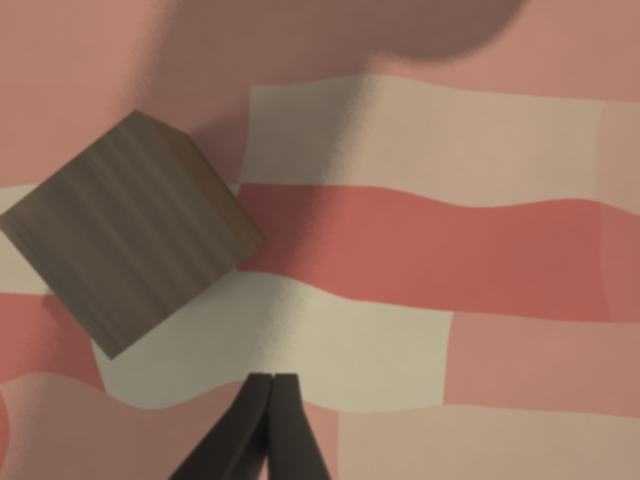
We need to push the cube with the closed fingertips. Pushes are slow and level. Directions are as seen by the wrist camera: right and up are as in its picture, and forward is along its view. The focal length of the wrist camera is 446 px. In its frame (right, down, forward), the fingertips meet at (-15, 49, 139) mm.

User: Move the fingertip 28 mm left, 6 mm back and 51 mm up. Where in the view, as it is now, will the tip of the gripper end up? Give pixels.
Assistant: (175, 234)

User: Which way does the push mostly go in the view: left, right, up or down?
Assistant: up

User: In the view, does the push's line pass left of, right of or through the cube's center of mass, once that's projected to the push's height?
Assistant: Right of it

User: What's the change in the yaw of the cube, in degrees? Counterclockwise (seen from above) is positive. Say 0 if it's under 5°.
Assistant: 18

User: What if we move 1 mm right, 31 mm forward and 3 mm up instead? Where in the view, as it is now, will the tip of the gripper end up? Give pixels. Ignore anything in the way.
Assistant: (282, 362)

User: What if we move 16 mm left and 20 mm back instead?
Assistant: (203, 425)

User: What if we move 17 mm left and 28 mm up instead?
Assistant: (217, 309)

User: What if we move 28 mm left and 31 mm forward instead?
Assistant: (208, 369)
